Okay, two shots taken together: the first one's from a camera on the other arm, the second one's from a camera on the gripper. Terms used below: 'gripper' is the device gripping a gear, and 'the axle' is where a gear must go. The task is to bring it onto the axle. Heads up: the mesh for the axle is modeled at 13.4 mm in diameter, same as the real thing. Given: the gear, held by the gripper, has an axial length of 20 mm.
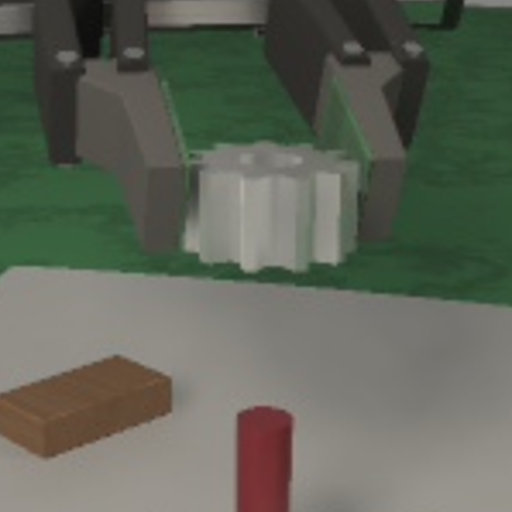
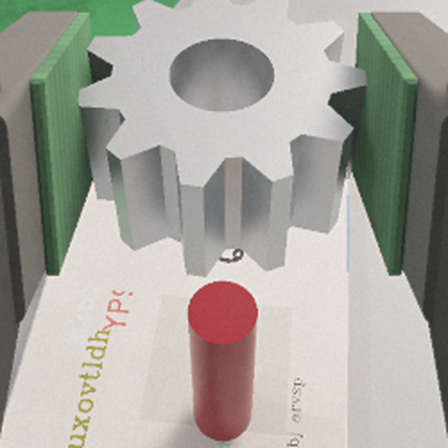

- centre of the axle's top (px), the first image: [264, 418]
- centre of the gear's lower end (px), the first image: [268, 245]
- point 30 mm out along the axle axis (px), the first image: [267, 297]
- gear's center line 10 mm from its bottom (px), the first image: [269, 202]
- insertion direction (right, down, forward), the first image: [0.02, 0.88, 0.48]
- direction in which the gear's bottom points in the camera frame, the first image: [0.02, 0.88, 0.48]
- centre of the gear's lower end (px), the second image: [222, 167]
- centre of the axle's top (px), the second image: [222, 311]
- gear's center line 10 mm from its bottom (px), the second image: [221, 122]
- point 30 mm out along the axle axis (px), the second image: [222, 217]
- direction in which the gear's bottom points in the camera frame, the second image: [0.00, 0.69, 0.72]
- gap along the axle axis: 42.3 mm
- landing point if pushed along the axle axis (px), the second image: [222, 309]
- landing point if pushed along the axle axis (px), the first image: [265, 418]

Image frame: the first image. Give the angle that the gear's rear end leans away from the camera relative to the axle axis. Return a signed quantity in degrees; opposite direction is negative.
0
